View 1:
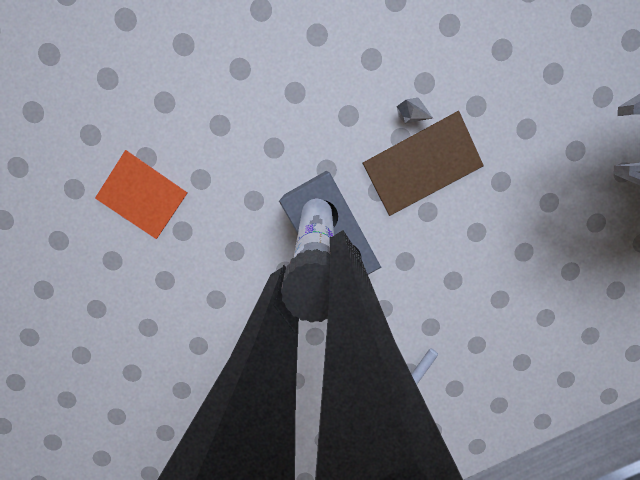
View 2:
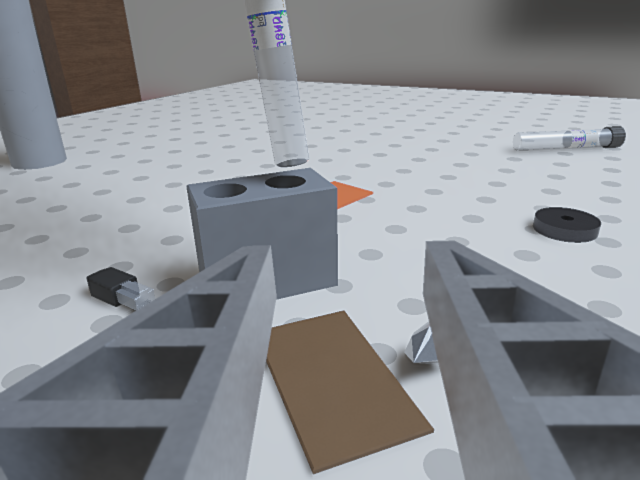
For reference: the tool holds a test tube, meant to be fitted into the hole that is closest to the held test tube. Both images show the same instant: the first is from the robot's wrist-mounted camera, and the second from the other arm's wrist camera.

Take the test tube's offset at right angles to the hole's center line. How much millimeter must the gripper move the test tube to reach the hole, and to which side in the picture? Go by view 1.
2.9 mm to the right
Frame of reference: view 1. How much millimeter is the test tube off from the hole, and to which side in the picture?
2.9 mm to the left
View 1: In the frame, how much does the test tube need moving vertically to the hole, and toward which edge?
3.5 mm, toward the bottom edge
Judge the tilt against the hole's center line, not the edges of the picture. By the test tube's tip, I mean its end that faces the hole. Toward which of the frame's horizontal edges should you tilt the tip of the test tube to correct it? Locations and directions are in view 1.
Toward the bottom edge
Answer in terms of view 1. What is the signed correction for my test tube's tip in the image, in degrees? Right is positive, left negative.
-2°
